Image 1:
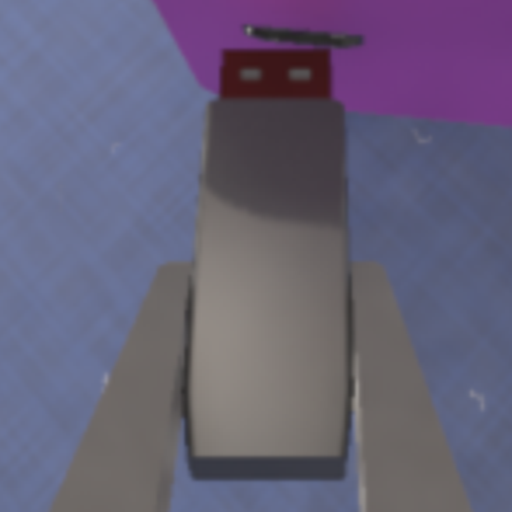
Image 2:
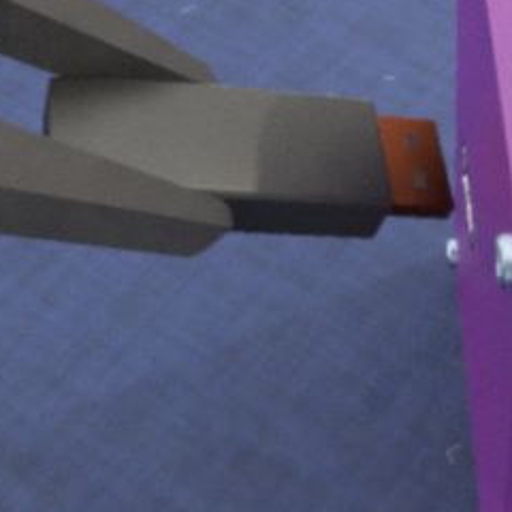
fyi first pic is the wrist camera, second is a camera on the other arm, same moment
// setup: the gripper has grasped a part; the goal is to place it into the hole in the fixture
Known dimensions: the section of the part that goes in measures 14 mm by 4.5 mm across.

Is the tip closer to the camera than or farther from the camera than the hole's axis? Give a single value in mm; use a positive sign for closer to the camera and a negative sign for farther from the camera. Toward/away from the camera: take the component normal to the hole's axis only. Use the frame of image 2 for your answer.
-1.1

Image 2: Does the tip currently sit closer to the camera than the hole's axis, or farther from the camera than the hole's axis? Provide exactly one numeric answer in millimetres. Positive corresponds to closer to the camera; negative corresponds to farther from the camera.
-1.1

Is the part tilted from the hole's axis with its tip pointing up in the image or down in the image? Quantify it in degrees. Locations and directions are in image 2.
6.6° down
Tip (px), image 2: [439, 173]

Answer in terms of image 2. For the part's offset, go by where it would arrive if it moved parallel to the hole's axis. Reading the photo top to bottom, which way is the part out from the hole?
Toward the top
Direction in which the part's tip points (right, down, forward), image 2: [0.92, 0.06, 0.38]

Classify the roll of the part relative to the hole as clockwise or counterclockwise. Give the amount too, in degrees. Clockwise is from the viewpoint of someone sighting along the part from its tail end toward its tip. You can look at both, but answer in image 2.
2.0° clockwise
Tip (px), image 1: [276, 57]
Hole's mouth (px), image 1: [303, 37]

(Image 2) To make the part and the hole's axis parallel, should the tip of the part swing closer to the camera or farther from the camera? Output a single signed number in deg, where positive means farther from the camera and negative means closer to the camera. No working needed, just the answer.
-20.5
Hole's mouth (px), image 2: [467, 195]
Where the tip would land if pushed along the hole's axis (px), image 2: [465, 171]
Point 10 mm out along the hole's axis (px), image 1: [295, 112]
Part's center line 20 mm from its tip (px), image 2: [290, 162]
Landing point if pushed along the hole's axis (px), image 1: [279, 32]
